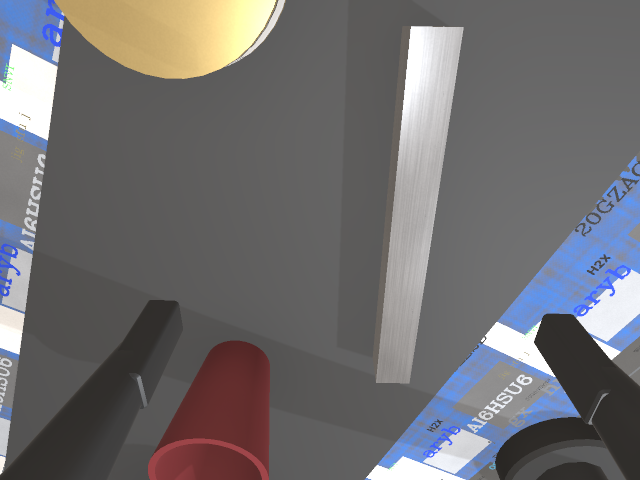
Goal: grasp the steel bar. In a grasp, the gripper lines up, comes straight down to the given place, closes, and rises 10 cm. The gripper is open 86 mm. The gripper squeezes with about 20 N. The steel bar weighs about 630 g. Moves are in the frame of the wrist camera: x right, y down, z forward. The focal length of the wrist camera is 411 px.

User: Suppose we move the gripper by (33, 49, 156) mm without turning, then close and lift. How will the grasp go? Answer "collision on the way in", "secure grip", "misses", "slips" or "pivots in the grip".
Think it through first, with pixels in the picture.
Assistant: Open fingertips: (320, 348) and (458, 353)
Their height above the table: 7 mm
Way in: clear.
The fingers overlap it by 14 mm from their tips.
Width at the pads: 20 mm
Once gripped, the pads press on it head-on.
Weight: about 630 g
Center of mass: (406, 234), 84 mm horizontally from the middle of where it's gripped
That's more twist than the pads can resist.
Answer: pivots in the grip
